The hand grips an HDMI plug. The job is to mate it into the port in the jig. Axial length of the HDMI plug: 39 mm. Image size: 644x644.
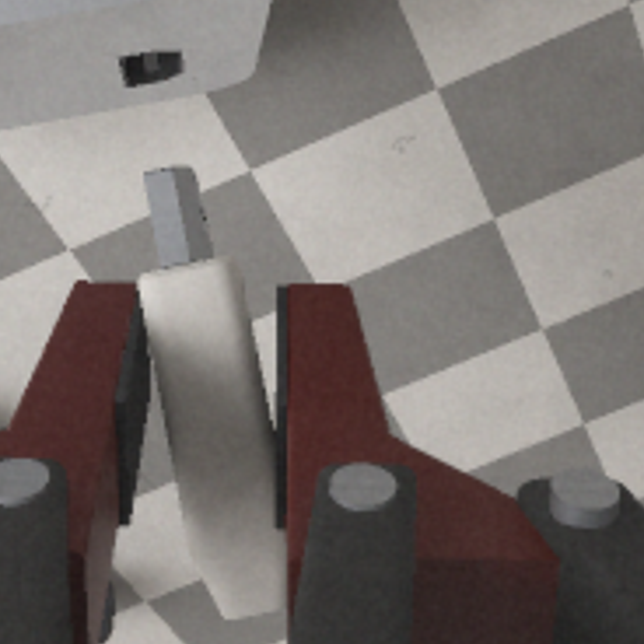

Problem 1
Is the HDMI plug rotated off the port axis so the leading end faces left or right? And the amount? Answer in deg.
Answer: left, 0.9 degrees
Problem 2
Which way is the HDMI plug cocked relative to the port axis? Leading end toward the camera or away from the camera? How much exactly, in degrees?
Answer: away, 1.1 degrees
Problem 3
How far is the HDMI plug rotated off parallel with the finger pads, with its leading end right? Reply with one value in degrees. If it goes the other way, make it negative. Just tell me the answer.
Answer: -12.7
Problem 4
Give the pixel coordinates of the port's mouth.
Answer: (152, 68)
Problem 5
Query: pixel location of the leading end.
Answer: (172, 176)
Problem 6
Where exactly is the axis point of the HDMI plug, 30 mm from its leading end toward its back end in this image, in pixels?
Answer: (236, 497)
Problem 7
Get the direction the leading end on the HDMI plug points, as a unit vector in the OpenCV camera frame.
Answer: [-0.21, -0.95, 0.22]
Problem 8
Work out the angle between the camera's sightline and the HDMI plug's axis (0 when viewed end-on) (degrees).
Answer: 82.1 degrees
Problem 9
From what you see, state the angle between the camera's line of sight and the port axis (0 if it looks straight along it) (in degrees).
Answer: 78.7 degrees
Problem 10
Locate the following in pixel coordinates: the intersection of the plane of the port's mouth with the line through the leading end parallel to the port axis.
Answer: (152, 68)
